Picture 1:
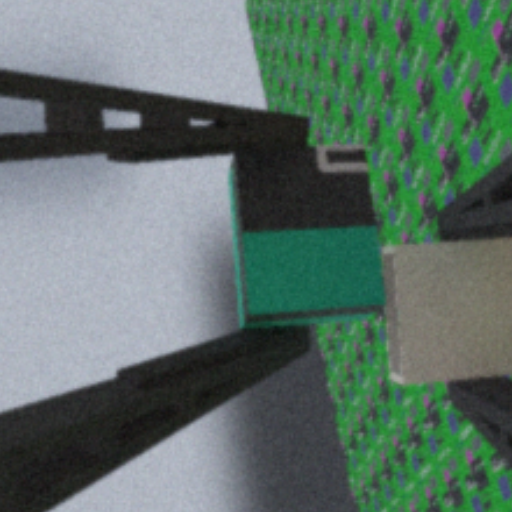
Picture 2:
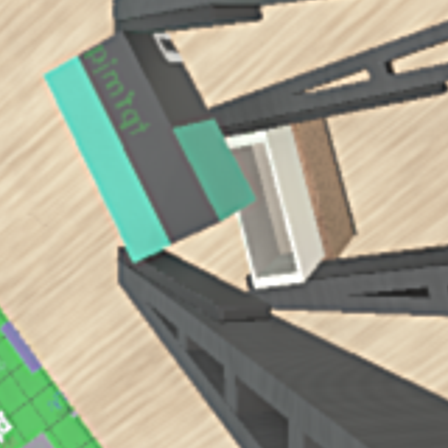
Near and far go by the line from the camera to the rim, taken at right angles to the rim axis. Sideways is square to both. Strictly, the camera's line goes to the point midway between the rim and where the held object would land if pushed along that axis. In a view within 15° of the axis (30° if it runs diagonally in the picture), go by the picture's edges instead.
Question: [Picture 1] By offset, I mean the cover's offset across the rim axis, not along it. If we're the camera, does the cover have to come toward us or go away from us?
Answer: toward us
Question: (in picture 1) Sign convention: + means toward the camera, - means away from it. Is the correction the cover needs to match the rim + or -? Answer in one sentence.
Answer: The correction is +.
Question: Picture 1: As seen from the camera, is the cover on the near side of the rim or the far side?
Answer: far
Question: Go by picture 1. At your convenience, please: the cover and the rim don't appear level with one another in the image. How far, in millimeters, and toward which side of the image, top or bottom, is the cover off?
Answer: Toward the top, 14.1 mm
